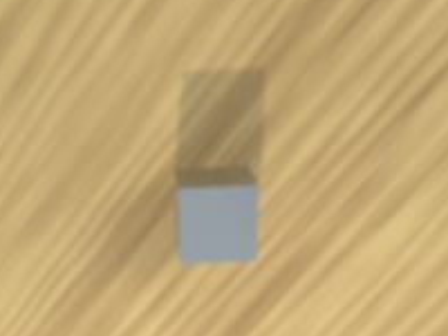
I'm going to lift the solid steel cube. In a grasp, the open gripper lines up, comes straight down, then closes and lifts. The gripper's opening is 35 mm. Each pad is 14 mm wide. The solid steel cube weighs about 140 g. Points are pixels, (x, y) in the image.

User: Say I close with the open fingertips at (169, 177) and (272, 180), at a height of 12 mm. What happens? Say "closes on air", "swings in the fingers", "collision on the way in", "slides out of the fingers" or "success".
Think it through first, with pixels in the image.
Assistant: Way in: clear.
The fingers overlap it by 14 mm from their tips.
Width at the pads: 25 mm
Once gripped, the pads press on it head-on.
Weight: about 140 g
Center of mass: (215, 214), 11 mm horizontally from the middle of where it's gripped
The pads can hold that.
Answer: success
